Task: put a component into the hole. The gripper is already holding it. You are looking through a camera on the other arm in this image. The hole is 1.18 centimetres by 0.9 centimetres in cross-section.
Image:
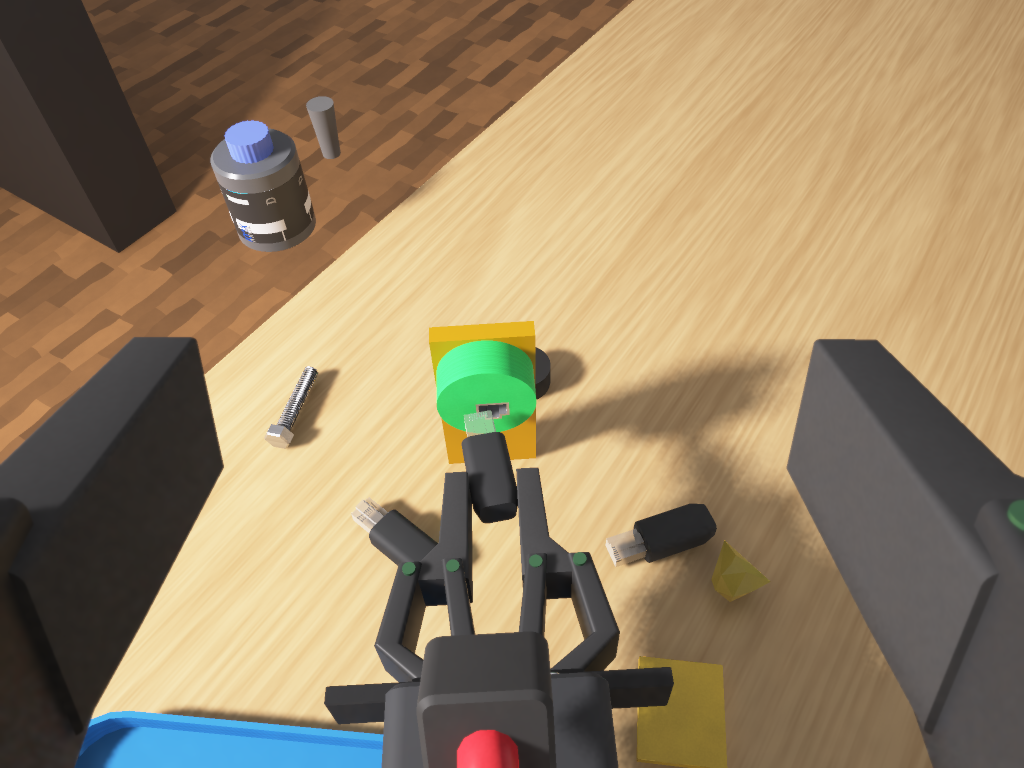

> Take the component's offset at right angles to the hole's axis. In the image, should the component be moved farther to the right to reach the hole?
Yes
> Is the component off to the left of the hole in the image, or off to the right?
It's off to the left.
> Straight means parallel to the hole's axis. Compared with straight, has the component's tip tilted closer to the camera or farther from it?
Farther from the camera.
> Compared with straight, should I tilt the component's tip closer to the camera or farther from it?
Closer to the camera.
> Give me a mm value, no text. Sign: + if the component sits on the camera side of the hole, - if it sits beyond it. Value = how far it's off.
2
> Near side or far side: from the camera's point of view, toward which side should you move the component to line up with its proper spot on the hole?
Far side
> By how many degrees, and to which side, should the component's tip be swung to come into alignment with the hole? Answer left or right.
7 degrees, right
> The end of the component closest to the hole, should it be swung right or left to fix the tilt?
It should be swung right.
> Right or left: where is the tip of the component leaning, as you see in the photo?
left
